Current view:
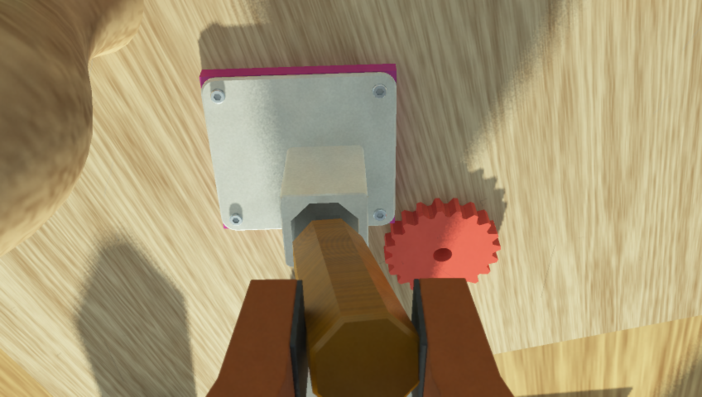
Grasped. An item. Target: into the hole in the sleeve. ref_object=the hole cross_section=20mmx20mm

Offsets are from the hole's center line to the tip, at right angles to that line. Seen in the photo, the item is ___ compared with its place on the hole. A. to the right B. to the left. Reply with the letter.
A

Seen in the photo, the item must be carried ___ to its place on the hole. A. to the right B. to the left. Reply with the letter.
B

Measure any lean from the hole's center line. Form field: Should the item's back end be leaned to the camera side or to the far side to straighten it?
The back end should be leaned 18° to the far side.

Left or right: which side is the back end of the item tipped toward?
Right
